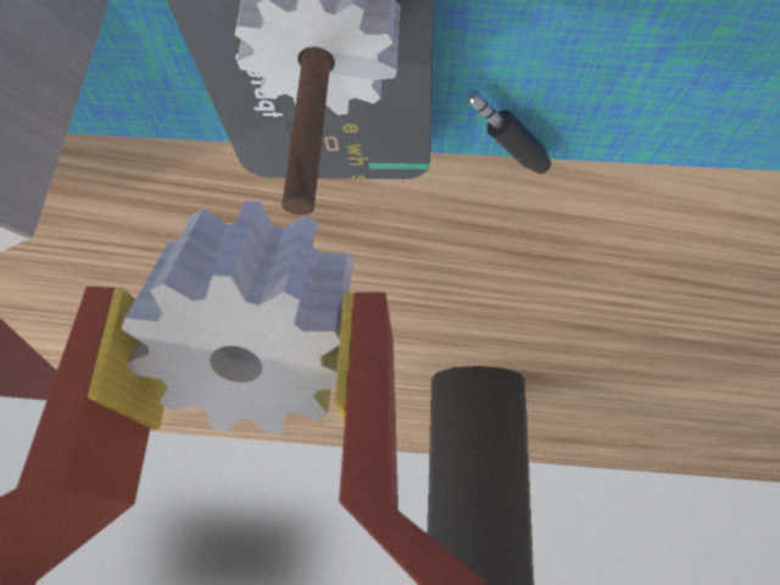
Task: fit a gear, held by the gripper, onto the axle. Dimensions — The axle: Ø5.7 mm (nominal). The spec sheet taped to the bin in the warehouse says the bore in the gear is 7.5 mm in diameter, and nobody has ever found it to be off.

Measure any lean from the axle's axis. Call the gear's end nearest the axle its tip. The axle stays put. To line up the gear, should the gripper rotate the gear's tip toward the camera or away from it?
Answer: Rotate the tip 26° toward the camera.
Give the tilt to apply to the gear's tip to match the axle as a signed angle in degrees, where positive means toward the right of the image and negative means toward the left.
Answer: -6°
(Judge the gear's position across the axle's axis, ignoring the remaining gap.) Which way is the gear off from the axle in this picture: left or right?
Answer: left
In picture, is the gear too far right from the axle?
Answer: No
